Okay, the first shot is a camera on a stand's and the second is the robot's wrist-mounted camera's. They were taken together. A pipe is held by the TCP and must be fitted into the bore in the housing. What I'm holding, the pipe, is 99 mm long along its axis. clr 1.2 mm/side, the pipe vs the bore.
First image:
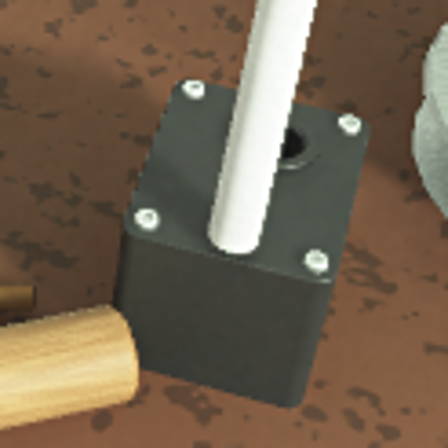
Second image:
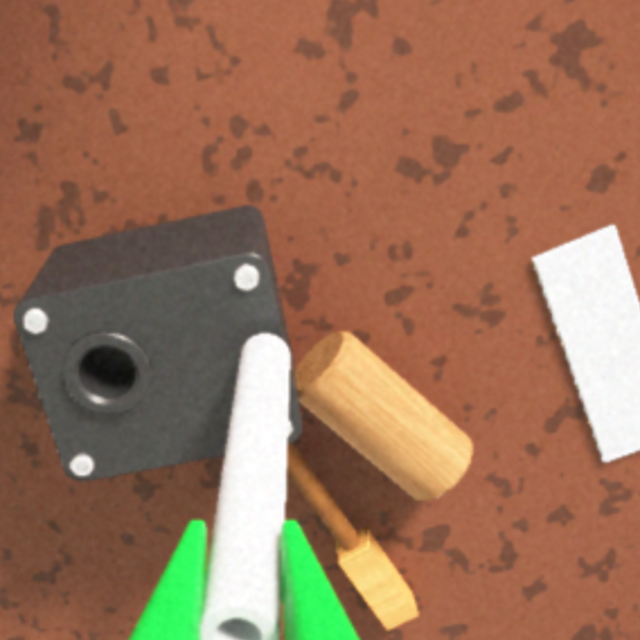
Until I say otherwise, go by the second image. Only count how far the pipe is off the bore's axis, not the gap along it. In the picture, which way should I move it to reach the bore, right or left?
left

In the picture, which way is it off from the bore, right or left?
right

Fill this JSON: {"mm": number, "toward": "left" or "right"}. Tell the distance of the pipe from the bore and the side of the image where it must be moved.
{"mm": 37.5, "toward": "left"}

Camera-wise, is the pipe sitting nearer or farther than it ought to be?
nearer

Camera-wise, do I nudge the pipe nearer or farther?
farther

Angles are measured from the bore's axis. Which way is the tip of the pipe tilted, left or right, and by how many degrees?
Right, 4 degrees

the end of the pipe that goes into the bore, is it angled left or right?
right
